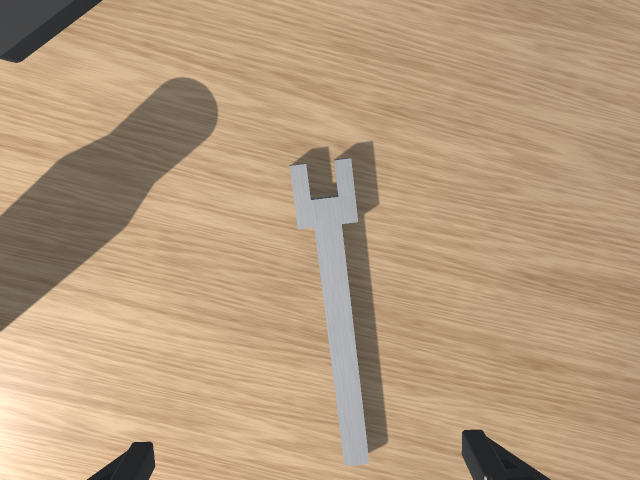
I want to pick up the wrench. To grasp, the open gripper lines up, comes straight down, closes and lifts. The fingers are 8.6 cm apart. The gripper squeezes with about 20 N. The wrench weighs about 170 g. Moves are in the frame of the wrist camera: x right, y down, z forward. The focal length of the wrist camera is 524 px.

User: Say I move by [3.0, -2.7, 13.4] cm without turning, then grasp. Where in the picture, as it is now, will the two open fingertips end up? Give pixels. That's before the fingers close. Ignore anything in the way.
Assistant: [290, 302] and [450, 296]

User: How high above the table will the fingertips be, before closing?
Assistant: 0.2 cm

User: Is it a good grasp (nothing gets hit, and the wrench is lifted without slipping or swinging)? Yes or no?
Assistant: Yes

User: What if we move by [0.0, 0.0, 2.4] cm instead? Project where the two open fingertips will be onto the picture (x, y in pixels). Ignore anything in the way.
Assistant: [178, 424] and [441, 414]
